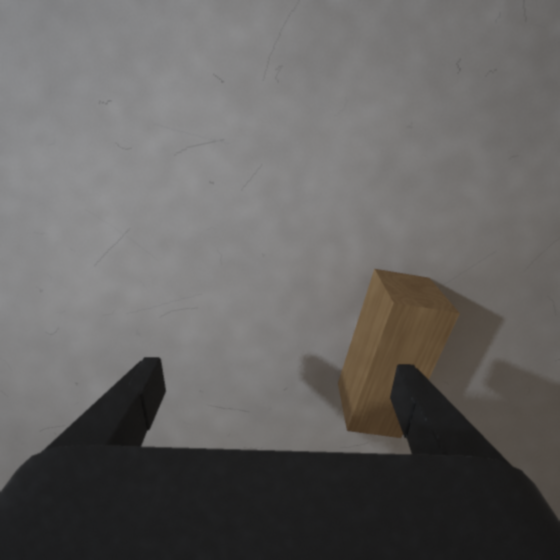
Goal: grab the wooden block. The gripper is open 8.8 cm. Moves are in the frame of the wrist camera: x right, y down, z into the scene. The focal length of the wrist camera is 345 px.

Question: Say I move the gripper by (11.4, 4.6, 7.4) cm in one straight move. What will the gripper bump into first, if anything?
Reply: The wooden block

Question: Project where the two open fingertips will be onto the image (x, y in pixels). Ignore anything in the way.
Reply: (395, 418) and (543, 422)
